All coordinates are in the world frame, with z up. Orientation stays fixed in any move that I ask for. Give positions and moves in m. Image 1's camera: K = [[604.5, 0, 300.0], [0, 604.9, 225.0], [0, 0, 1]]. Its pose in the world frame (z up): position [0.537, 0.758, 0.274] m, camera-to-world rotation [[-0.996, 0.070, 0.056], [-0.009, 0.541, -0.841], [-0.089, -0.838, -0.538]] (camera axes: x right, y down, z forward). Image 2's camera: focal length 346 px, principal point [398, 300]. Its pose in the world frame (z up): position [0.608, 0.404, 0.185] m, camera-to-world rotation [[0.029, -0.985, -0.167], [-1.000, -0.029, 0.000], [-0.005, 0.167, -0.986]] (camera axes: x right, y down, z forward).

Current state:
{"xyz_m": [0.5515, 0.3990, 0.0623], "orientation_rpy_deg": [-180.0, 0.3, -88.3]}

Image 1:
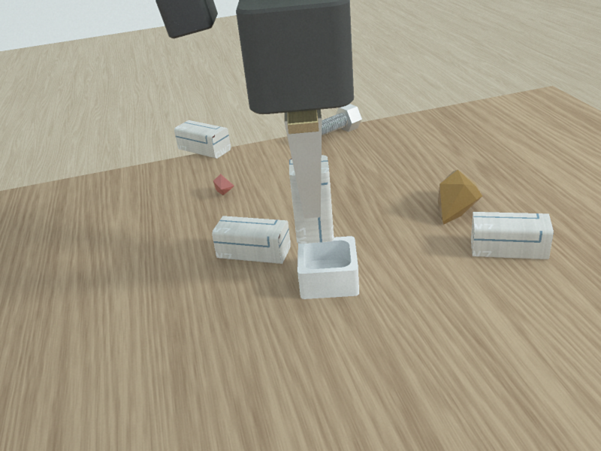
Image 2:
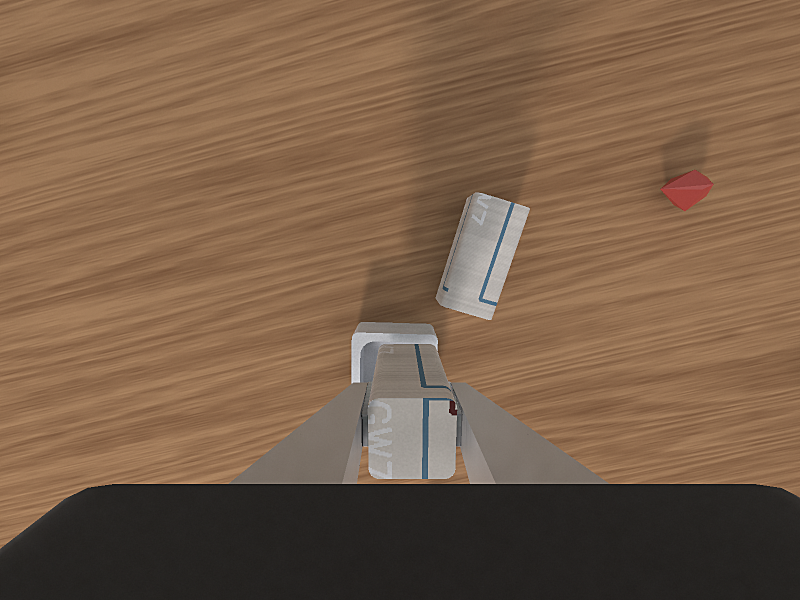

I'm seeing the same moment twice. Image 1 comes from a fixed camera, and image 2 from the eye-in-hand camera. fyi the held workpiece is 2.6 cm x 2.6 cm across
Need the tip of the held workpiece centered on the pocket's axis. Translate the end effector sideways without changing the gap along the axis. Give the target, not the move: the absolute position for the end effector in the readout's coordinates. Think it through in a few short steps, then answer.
Now at [0.5515, 0.3990, 0.0623]
Move by [-0.0075, 0.0061, 0.0000]
x: 0.5515 - 0.0075 = 0.5440
y: 0.3990 + 0.0061 = 0.4051
z: 0.0623 + 0.0000 = 0.0623
Answer: [0.5440, 0.4051, 0.0623]
